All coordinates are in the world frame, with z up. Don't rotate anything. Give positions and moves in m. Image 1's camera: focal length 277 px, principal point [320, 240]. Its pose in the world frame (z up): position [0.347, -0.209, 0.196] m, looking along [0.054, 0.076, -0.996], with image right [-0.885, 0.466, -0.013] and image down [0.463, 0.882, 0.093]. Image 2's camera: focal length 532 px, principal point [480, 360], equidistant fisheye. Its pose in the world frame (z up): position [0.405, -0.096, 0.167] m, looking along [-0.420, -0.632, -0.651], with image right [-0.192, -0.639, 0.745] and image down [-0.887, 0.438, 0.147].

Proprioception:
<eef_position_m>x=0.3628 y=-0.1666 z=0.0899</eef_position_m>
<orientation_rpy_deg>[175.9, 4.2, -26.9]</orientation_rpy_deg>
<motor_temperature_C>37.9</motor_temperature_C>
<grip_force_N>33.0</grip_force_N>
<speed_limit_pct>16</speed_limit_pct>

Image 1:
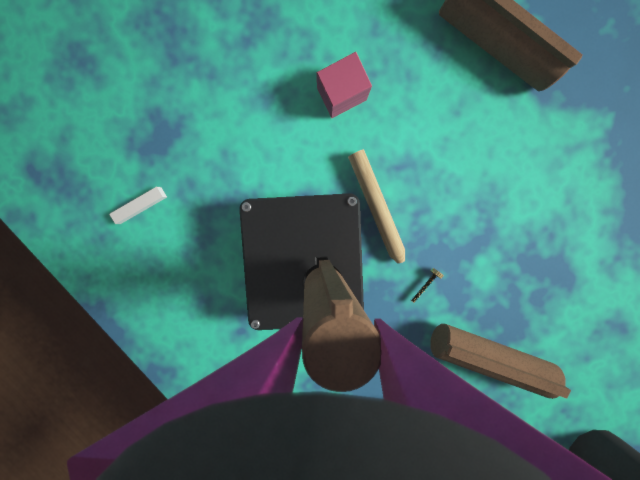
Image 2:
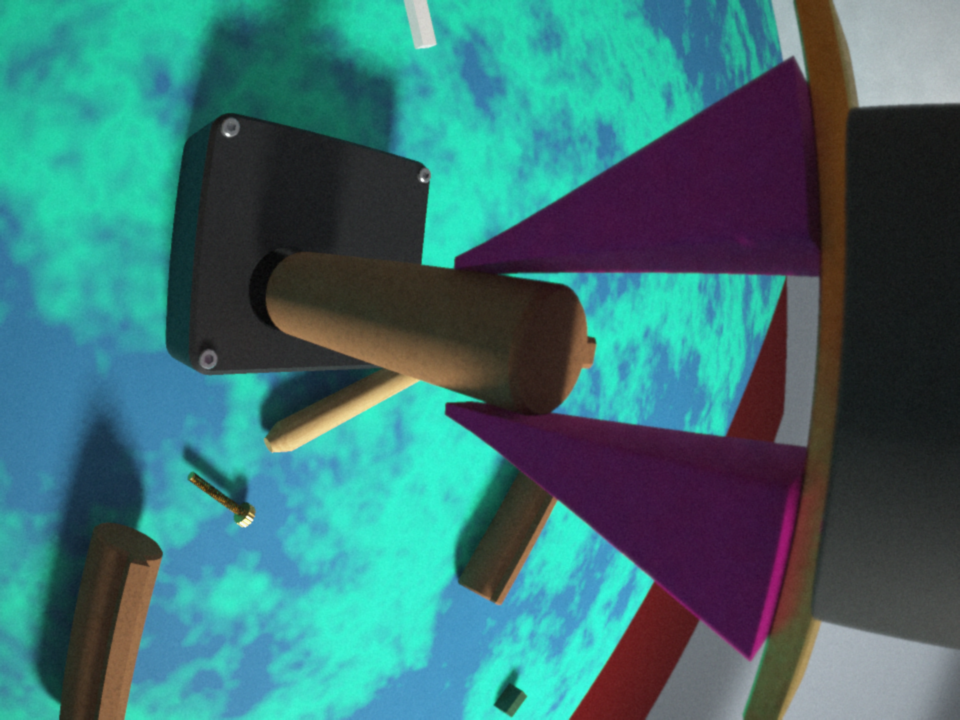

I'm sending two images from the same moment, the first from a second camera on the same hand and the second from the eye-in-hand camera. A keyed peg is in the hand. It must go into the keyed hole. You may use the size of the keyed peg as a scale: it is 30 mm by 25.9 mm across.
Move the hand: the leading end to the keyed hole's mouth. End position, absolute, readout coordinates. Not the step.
x=0.3640 y=-0.1669 z=0.0799
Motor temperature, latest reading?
37.9 C
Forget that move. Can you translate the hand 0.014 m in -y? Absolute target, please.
x=0.3628 y=-0.1806 z=0.0899
